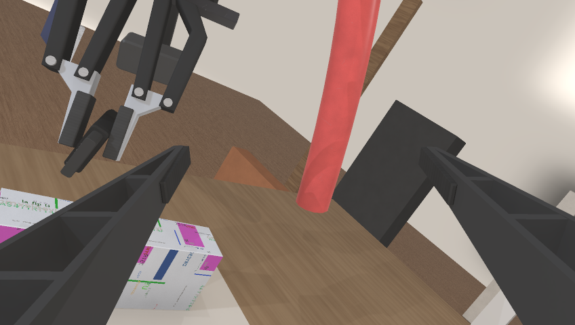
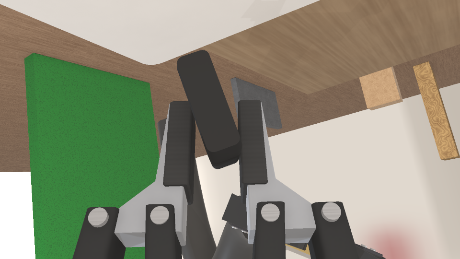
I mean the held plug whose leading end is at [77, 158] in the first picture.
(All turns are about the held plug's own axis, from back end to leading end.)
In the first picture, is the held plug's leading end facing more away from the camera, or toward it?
toward
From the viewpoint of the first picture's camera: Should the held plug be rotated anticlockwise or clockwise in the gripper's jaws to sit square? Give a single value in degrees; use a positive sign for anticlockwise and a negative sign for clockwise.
19
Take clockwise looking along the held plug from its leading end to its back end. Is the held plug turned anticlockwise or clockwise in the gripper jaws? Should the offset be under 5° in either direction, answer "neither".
clockwise
